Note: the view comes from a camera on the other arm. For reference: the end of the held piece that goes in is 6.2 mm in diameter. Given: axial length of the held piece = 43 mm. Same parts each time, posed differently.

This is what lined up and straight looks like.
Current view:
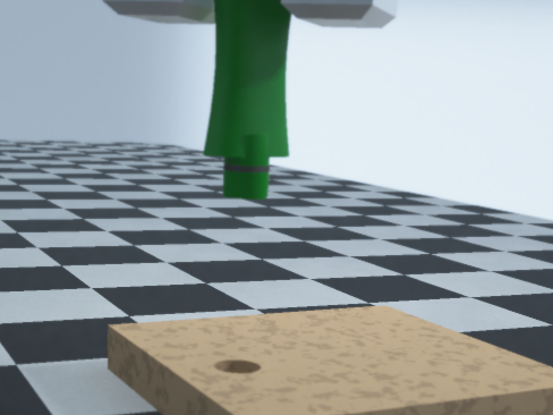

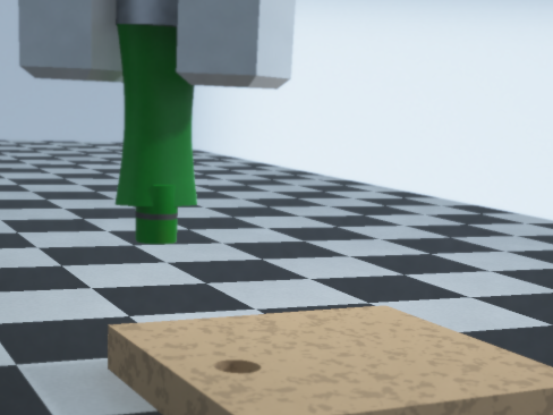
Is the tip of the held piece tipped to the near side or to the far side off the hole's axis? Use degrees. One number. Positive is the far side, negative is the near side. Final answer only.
0
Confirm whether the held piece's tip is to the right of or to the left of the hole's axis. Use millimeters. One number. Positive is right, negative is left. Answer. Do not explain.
-12.5
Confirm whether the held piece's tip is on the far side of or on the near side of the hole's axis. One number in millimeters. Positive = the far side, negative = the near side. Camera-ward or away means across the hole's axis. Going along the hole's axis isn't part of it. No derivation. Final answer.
+10.8
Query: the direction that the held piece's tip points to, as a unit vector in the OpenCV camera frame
[-0.04, 0.96, 0.26]

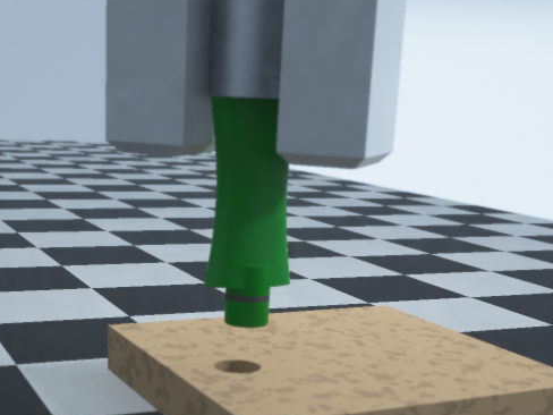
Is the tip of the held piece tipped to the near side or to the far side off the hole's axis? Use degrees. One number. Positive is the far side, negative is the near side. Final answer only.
-1
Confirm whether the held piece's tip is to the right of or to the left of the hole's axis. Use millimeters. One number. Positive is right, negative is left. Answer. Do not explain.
+1.0
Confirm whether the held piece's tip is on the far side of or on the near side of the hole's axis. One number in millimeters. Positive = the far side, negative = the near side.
-2.0
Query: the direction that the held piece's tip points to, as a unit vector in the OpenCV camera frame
[-0.04, 0.97, 0.25]

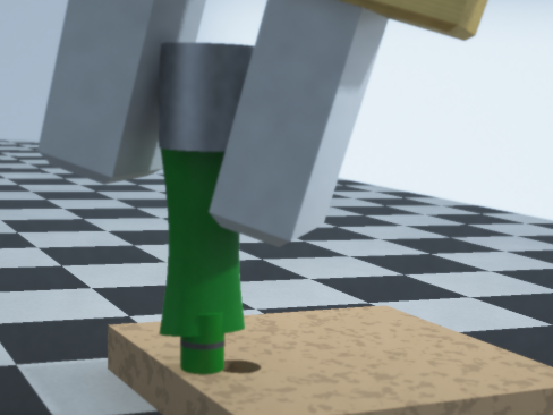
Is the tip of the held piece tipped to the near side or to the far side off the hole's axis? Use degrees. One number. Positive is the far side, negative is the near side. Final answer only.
0
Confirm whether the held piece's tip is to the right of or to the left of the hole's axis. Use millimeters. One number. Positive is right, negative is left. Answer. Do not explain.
-5.0
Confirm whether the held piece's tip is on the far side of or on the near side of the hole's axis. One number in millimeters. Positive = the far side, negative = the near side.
-2.5
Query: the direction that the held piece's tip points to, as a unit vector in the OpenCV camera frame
[-0.03, 0.97, 0.26]

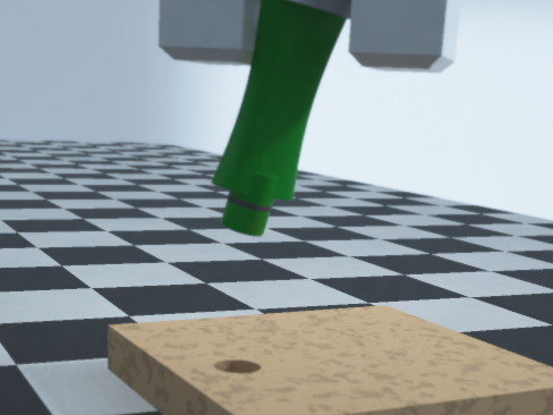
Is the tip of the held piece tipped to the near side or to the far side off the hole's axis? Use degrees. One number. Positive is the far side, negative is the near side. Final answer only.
+4
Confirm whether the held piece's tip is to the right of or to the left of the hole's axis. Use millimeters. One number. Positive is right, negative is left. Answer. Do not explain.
-0.2
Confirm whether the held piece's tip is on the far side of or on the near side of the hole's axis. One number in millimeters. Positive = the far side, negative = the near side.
+1.4
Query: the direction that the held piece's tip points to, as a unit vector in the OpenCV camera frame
[-0.27, 0.91, 0.33]

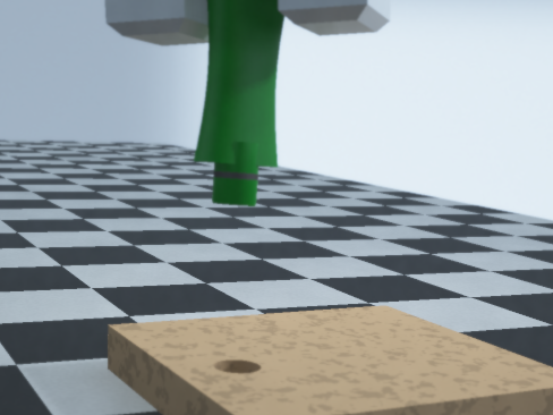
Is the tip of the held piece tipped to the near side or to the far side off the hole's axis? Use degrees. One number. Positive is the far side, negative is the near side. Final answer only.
-5
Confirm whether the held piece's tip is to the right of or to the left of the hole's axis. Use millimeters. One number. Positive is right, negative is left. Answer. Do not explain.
-1.5
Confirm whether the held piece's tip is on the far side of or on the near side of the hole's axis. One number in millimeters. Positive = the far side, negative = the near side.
+2.4
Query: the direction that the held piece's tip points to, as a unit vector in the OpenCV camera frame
[-0.07, 0.98, 0.18]

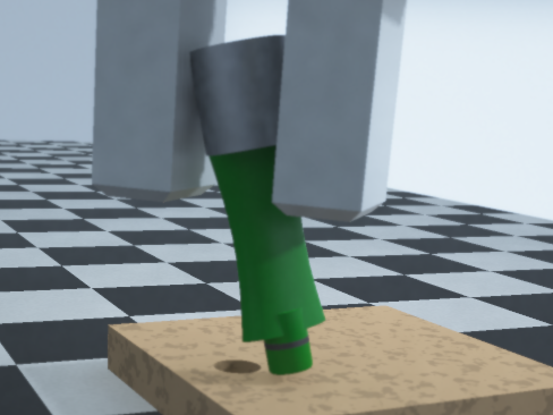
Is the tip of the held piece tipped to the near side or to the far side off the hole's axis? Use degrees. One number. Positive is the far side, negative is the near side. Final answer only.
-1
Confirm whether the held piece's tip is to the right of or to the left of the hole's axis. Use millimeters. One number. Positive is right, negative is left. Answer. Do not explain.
+7.6
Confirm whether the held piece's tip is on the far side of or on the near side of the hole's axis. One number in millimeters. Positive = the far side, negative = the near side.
-4.6
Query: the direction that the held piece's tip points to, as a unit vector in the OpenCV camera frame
[0.18, 0.96, 0.23]

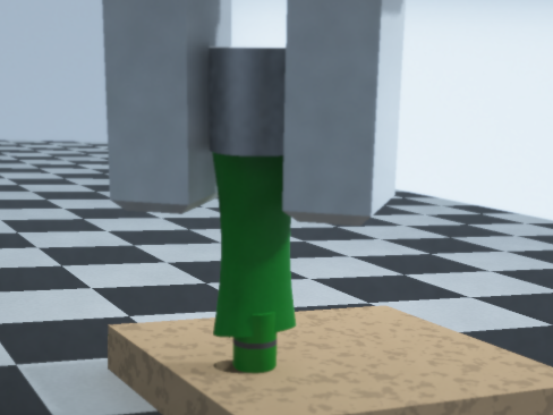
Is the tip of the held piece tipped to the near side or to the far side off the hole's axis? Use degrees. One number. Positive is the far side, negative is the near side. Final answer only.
+3
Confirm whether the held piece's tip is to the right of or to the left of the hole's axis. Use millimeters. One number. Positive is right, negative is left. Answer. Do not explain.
+2.5
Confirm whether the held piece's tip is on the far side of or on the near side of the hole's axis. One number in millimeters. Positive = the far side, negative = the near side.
-0.7
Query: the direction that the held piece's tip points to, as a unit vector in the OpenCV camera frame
[0.00, 0.95, 0.32]
